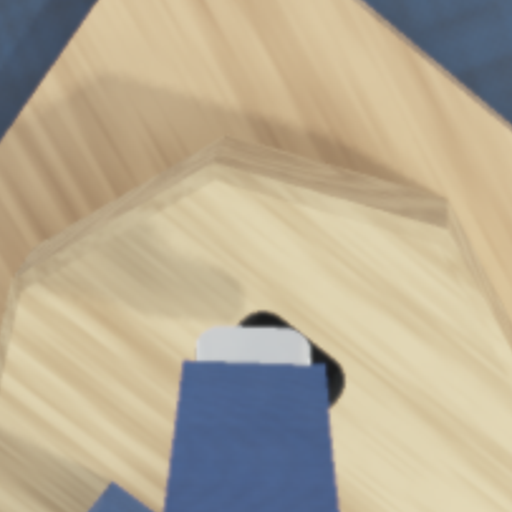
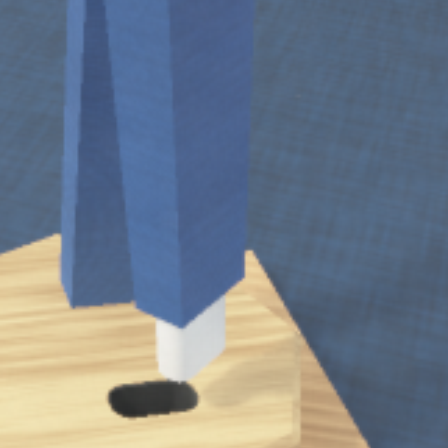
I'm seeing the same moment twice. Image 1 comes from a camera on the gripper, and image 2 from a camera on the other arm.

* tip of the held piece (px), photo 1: (252, 351)
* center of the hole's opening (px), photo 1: (287, 364)
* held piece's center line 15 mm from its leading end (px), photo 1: (251, 425)
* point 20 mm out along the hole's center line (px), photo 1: (271, 433)
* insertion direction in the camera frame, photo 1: [0.11, -0.48, 0.87]
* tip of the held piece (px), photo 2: (192, 358)
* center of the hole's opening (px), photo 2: (153, 398)
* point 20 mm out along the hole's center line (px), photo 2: (171, 270)
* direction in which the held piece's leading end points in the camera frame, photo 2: [0.07, 0.73, 0.68]
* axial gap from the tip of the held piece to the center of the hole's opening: 6.8 mm
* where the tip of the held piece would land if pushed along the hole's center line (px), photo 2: (185, 399)
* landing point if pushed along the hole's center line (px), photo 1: (258, 329)
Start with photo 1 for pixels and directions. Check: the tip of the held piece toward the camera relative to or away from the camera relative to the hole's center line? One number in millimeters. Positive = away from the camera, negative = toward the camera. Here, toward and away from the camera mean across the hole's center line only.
-2.5
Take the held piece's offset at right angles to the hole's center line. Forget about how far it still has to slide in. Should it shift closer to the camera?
No
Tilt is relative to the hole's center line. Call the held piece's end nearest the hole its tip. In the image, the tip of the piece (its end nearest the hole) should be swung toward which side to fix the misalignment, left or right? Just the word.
right
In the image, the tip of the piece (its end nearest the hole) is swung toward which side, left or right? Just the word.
left
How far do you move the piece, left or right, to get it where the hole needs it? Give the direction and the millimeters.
3.4 mm right
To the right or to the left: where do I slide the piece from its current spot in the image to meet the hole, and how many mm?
To the right, 3.4 mm
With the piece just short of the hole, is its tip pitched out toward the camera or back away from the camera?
Out toward the camera
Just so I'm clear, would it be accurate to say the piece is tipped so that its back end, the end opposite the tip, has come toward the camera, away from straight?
No
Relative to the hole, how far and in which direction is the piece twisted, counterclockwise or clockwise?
It's twisted 34.9° counterclockwise.
